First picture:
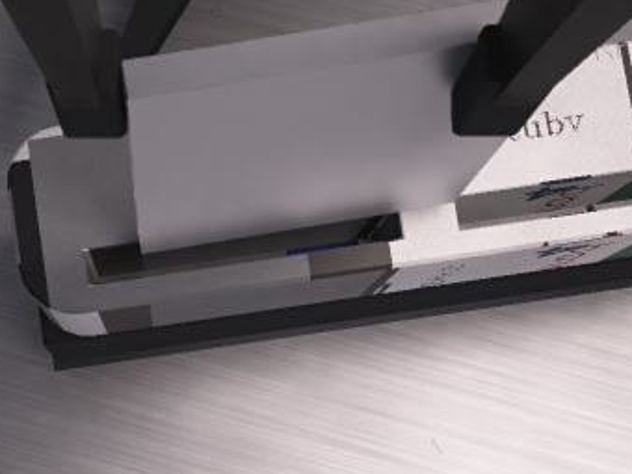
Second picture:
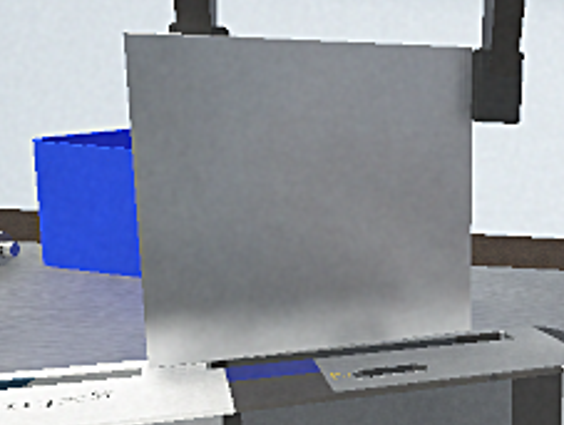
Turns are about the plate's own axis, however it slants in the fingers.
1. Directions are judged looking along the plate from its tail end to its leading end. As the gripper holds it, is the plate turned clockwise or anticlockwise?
Anticlockwise
